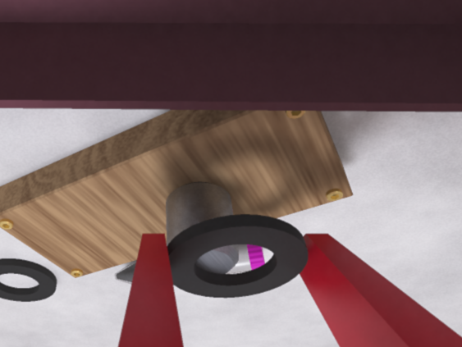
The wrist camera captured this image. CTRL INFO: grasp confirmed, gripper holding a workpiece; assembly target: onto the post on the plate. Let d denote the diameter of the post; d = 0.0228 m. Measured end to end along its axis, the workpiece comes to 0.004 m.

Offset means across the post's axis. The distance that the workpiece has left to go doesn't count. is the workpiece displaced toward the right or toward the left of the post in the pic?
toward the right

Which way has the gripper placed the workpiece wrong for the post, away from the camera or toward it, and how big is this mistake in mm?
Toward the camera, 6.6 mm.
